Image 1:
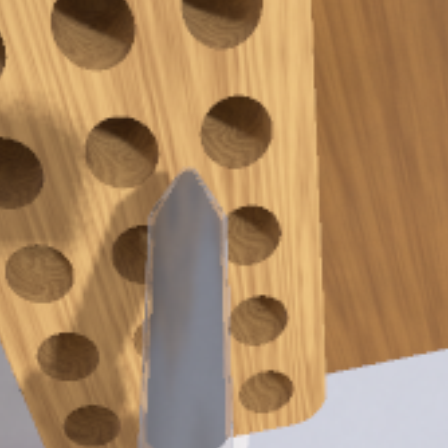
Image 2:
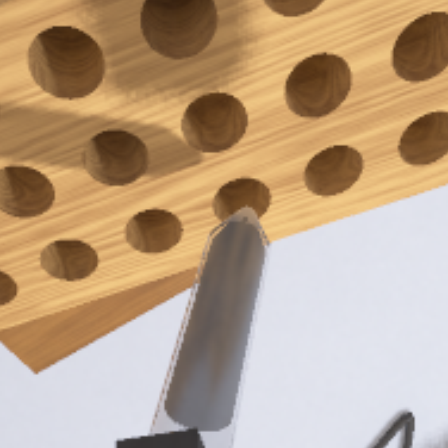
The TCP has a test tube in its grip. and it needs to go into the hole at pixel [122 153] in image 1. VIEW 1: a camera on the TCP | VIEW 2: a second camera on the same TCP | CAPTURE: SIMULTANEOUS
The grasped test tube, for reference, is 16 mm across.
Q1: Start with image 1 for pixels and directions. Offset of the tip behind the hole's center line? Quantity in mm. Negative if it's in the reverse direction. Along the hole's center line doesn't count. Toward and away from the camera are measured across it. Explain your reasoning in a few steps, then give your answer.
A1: Image 1: tip at (188, 174), hole at (122, 153)
Image 2: tip at (247, 213), hole at (214, 123)
Let g be the gap along the axis, d the offset away from image 1's camera, and s the offset to the right in image 1
s ≈ 13.9 mm
In image 1 it looks 5.1 mm out along the axis: 0.38 g + 0.92 d - 0.09 s = 5.1
In image 2 it looks 23.0 mm out along the axis: 0.56 g + 0.06 d + 0.83 s = 23.0
Solving: g = 20.6 mm, d = -1.6 mm
Answer: -1.6
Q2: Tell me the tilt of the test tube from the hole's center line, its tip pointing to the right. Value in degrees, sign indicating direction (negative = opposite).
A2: 9
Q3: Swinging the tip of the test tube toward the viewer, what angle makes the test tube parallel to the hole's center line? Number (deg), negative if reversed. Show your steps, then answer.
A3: If it were straight, the test tube would be seen about 24° from end-on
It's seen about 41° from end-on
Its back end leans 41 - 24 = 17° away from the viewer, so its tip points toward the viewer
Answer: -17
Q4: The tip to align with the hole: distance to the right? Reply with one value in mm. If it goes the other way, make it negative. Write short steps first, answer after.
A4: Tip at (188, 174), hole at (122, 153)
Gap along the axis ≈ 20.8 mm
Pushed straight in, it lands at (178, 137)
Its miss has a component of 58.5 px to the right
Scale that way ≈ 4.22 px/mm
Offset = 58.5 / 4.22 = 13.9 mm
Answer: -13.9
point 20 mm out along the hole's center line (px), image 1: (126, 190)
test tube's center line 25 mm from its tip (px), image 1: (187, 261)
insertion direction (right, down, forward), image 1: [-0.16, -0.65, 0.74]
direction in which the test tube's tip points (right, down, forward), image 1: [-0.03, -0.86, 0.52]
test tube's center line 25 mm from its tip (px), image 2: (231, 276)
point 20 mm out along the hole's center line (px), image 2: (226, 171)
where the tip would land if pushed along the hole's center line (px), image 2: (234, 163)
